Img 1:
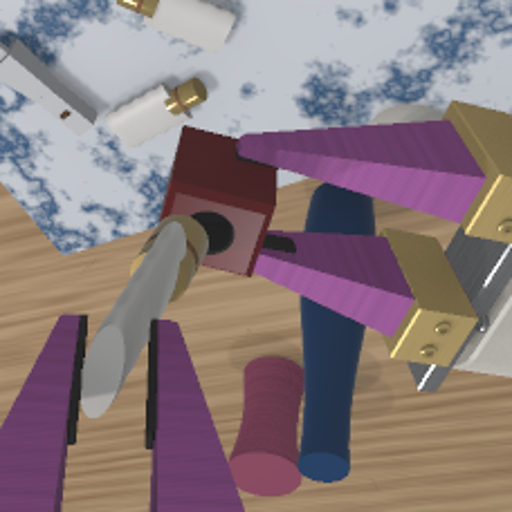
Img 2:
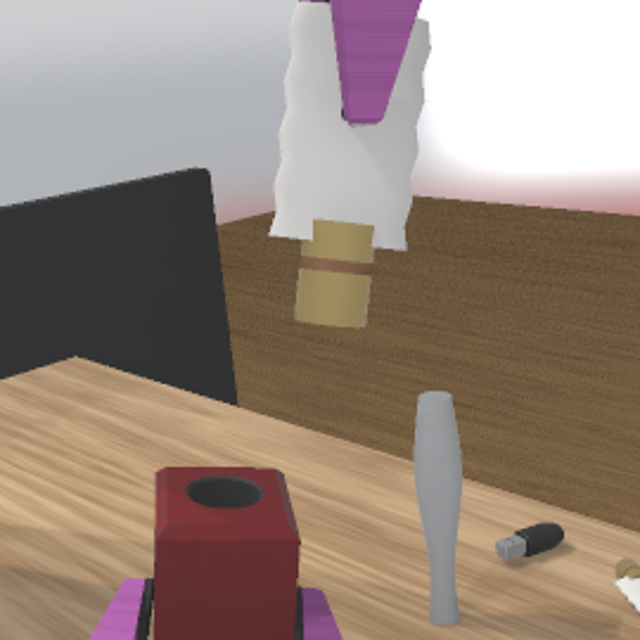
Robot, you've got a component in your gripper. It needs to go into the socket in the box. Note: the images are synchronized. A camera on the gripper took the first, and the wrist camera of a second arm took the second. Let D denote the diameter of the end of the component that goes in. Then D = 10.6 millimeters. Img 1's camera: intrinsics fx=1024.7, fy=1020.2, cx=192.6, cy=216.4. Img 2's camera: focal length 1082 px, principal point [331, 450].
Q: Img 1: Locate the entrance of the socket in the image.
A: [208, 233]
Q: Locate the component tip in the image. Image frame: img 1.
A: [182, 238]
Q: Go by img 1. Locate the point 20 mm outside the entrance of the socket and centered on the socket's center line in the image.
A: [199, 290]
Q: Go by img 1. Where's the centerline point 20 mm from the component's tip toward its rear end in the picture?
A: [149, 292]
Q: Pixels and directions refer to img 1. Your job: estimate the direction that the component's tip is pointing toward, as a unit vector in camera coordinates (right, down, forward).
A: [0.27, -0.45, 0.85]
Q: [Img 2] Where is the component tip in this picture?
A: [329, 323]
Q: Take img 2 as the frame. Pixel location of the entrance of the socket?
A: [225, 491]
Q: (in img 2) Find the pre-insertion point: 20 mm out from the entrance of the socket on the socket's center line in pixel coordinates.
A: [230, 364]
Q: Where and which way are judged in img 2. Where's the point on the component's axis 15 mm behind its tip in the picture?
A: [340, 220]
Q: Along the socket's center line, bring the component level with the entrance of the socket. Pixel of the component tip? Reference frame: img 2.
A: [318, 474]
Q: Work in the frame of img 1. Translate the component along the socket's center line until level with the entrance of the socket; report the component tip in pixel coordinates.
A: [194, 170]
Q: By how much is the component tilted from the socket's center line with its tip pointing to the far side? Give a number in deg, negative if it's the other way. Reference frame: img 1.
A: 5
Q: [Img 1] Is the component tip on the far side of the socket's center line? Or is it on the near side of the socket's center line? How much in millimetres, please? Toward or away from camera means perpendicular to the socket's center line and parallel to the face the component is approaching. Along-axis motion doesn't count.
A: 15.6 mm to the near side
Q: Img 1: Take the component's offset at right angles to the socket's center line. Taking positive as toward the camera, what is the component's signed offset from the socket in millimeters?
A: +15.6 mm
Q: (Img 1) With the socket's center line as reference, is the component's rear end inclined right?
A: no
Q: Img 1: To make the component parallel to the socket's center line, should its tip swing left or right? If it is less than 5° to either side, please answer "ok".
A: left
